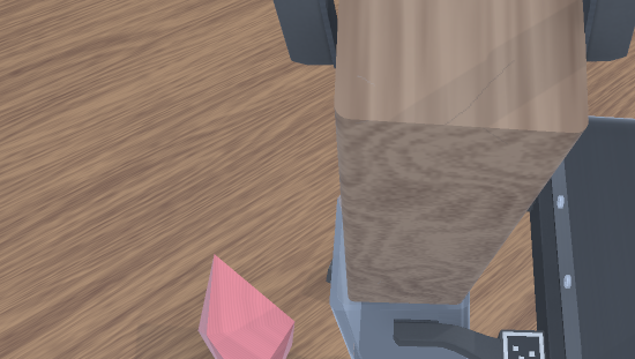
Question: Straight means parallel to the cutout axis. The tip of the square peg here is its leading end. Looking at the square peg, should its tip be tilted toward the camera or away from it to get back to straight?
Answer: toward
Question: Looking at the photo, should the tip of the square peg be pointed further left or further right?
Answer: It should be pointed further right.
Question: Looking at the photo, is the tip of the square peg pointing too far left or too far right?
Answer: It's pointing too far left.
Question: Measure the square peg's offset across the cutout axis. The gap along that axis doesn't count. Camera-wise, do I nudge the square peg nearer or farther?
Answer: farther
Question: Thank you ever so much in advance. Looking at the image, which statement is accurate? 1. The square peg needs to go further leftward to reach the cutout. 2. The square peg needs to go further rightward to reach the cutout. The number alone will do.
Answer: 1
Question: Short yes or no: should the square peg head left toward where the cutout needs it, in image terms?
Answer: Yes
